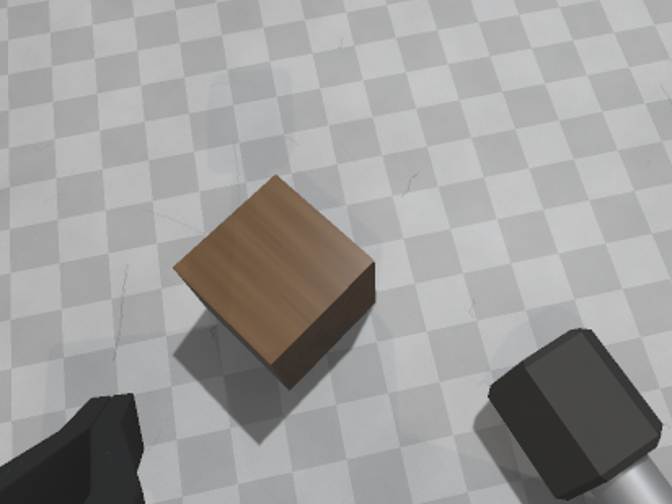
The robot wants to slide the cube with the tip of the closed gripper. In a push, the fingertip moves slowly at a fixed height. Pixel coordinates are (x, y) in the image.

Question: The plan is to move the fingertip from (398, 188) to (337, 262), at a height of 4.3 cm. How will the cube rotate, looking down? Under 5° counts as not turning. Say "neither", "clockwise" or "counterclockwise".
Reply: clockwise
